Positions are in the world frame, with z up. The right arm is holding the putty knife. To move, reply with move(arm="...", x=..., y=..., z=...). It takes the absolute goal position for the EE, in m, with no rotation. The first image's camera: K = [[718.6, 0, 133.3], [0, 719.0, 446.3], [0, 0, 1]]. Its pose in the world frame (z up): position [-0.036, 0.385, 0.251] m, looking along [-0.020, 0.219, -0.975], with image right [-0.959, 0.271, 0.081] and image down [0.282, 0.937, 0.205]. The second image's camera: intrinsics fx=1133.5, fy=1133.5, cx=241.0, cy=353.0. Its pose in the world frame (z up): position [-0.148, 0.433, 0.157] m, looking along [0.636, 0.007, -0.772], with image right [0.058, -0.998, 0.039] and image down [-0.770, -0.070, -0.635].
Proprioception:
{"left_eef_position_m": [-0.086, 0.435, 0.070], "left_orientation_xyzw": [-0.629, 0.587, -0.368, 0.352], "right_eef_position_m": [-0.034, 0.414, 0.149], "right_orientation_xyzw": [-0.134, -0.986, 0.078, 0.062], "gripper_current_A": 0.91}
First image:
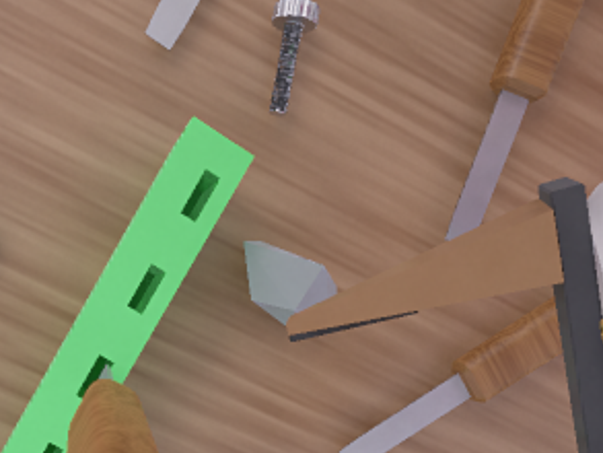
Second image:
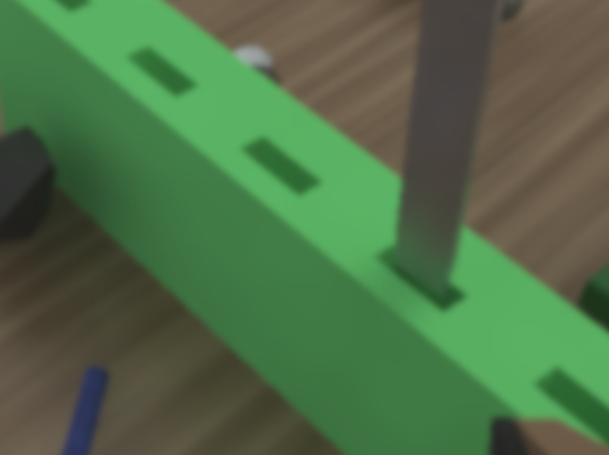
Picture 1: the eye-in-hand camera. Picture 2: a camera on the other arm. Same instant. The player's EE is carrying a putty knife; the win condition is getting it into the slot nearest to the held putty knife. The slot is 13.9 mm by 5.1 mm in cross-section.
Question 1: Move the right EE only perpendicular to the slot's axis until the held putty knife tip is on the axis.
move(arm="right", x=-0.032, y=0.414, z=0.149)

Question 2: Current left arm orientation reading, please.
[-0.629, 0.587, -0.368, 0.352]
